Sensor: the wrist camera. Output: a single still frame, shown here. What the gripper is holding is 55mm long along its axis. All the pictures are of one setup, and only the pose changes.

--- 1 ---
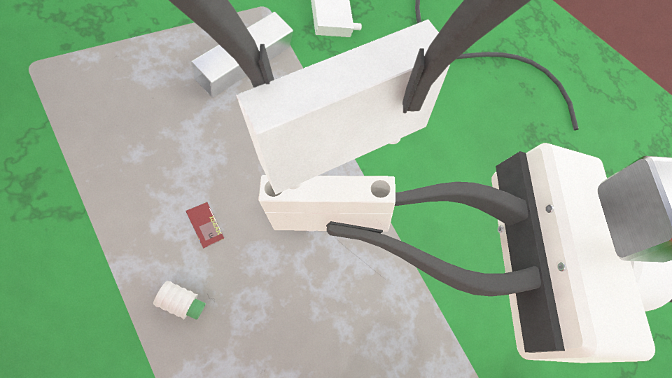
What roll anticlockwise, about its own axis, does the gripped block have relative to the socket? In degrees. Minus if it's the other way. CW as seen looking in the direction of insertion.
+29
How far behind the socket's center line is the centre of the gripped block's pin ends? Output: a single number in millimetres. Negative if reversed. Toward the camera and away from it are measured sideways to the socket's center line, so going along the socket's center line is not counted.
+7.7
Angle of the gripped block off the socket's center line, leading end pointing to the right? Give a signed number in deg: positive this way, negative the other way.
-3
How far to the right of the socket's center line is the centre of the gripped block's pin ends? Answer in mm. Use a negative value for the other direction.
+8.4
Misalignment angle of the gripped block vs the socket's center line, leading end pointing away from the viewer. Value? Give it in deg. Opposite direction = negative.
+2

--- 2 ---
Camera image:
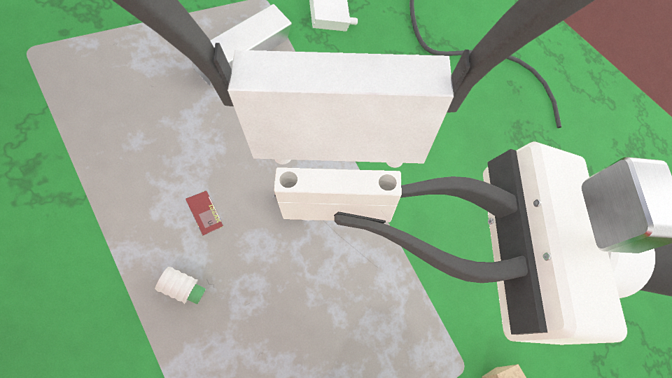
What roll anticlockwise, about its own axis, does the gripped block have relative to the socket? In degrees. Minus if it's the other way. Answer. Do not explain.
0
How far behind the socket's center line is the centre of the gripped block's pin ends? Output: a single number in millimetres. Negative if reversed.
0.0
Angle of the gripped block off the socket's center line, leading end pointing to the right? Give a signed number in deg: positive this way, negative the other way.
0
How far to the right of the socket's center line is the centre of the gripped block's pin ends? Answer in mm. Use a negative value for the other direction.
0.0
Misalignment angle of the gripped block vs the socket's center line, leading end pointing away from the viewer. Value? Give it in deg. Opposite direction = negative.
0

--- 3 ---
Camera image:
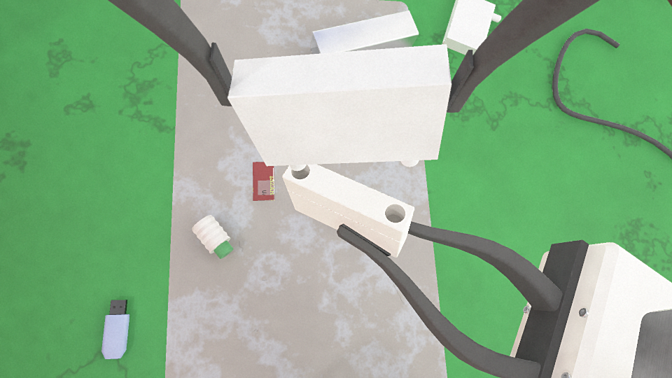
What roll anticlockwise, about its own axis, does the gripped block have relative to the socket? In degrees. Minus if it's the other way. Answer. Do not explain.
+26
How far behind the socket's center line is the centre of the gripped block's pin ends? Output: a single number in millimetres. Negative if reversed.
+7.5
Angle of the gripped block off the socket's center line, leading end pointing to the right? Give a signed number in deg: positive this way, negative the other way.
+4
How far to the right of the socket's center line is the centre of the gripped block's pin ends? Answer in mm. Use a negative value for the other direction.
+3.8
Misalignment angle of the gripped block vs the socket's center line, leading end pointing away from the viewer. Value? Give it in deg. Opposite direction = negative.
-1

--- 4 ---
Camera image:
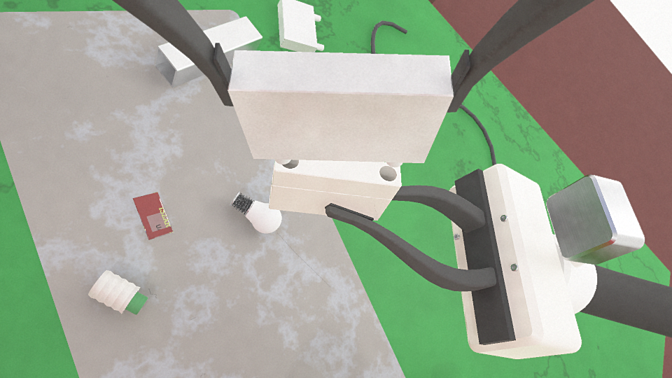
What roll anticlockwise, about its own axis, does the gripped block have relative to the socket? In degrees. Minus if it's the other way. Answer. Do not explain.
0
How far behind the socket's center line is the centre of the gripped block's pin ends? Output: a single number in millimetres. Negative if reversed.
-7.2
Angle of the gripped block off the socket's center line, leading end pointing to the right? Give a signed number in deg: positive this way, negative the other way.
+9
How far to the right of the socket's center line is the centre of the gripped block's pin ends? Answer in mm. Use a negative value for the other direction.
-1.9
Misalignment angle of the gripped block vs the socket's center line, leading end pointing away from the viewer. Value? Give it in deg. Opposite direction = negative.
+9
